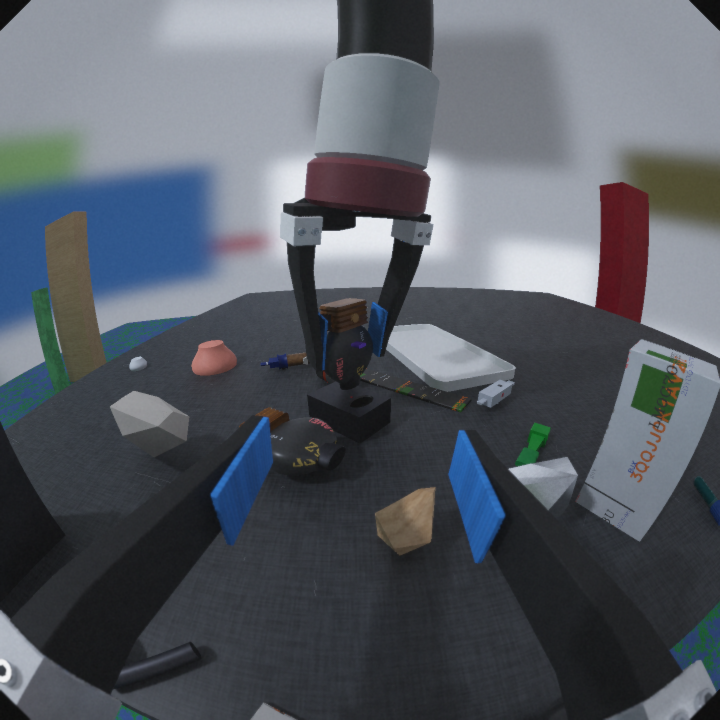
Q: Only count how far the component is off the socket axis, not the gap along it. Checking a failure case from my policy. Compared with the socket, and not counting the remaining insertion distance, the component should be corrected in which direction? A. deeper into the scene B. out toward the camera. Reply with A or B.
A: B
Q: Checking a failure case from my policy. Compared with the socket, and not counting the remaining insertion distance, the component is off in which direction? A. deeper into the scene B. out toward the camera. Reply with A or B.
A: A
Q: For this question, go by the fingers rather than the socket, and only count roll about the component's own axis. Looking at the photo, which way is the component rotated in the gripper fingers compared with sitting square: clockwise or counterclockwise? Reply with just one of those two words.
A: counterclockwise
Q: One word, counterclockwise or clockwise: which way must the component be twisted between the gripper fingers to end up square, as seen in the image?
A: clockwise
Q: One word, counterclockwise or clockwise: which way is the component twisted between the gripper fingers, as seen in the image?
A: counterclockwise
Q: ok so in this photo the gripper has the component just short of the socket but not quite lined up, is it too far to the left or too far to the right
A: too far to the left
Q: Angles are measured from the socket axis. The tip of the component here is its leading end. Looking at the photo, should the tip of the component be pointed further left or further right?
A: It should be pointed further left.
